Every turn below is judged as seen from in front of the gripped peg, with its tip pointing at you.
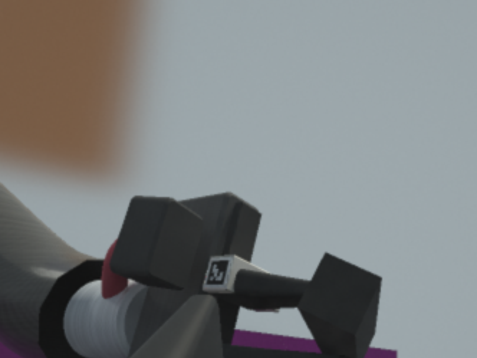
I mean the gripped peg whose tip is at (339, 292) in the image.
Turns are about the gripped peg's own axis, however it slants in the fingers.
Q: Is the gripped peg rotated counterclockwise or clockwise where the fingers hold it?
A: clockwise
